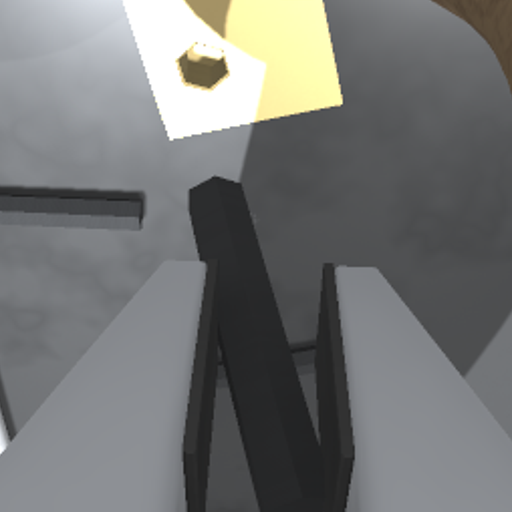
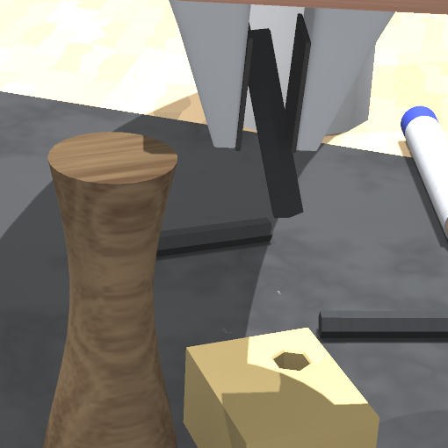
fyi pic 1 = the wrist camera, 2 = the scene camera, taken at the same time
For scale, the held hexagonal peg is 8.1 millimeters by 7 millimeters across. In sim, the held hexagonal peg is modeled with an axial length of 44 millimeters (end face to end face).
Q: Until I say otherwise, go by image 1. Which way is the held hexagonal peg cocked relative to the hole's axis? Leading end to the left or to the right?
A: Left

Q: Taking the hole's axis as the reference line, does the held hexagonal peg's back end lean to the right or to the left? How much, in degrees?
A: Right, 13°

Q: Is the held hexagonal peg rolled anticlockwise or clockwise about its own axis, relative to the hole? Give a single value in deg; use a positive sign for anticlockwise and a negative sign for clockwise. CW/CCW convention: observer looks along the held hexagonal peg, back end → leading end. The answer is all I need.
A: -15

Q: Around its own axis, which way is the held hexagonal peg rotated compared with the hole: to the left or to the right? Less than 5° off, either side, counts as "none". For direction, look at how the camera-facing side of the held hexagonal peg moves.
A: Right

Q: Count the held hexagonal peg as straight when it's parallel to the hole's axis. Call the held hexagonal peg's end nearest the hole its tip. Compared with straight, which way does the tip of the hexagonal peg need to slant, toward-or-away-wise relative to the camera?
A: Away from the camera

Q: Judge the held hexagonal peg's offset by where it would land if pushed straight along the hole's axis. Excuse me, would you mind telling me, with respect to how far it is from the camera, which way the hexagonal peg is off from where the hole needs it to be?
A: Too near the camera

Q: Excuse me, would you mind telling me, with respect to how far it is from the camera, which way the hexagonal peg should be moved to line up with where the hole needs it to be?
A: Farther from the camera

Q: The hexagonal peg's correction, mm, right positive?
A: -3.8 mm

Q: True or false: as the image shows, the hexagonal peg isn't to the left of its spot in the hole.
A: True
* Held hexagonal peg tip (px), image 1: (214, 197)
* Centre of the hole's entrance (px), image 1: (202, 67)
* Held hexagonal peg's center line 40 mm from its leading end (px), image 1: (289, 478)
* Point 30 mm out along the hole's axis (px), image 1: (191, 156)
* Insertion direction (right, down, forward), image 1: [-0.05, -0.61, 0.79]
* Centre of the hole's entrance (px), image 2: (291, 359)
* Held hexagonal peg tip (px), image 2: (287, 212)
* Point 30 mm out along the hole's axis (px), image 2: (299, 255)
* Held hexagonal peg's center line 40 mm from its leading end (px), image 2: (257, 48)
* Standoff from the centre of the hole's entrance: 42.3 mm
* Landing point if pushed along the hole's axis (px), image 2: (277, 363)
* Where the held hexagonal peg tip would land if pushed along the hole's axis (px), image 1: (224, 60)

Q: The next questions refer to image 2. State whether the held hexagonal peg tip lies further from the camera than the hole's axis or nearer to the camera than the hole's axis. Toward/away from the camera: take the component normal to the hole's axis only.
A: Nearer

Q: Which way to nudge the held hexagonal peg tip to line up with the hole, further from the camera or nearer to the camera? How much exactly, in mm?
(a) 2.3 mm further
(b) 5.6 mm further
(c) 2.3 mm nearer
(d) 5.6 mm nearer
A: a

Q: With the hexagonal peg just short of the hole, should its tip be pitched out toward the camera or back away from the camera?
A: Back away from the camera
